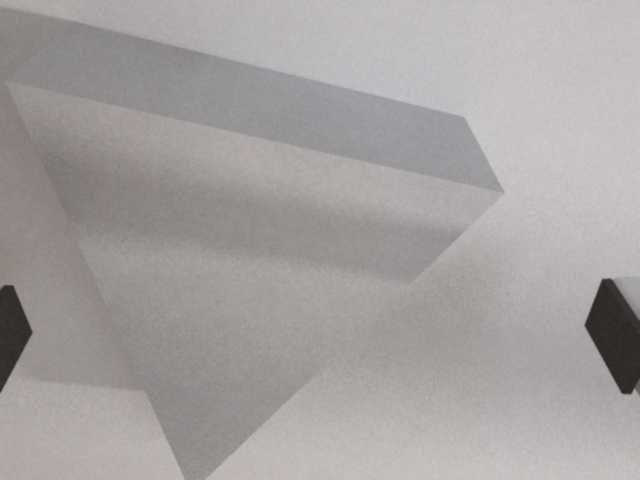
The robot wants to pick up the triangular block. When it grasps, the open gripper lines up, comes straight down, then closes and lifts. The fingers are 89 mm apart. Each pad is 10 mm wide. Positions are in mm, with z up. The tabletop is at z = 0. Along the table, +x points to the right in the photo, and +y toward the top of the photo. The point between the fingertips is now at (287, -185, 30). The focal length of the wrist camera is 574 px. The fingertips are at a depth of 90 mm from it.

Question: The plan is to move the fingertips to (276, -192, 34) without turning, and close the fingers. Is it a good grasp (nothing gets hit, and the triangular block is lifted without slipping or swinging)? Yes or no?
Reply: No
